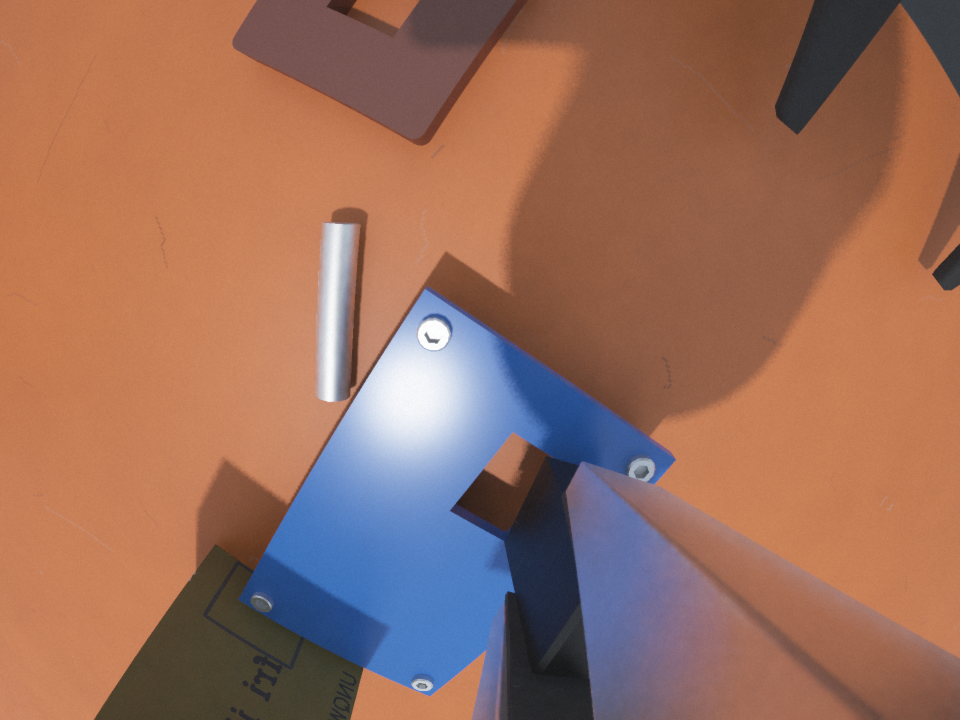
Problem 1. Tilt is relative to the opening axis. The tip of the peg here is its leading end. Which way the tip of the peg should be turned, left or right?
It should be turned to the right.

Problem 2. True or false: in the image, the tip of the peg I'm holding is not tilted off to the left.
False

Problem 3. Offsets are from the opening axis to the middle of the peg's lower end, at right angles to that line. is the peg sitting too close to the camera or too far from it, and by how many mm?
too far from the camera, 3.4 mm

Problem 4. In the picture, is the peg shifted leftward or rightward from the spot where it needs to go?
It's shifted rightward.

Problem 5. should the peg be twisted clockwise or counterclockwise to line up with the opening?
clockwise

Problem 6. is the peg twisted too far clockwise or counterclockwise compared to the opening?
counterclockwise

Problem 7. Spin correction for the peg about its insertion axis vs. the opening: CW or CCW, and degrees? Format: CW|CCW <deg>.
CW 13
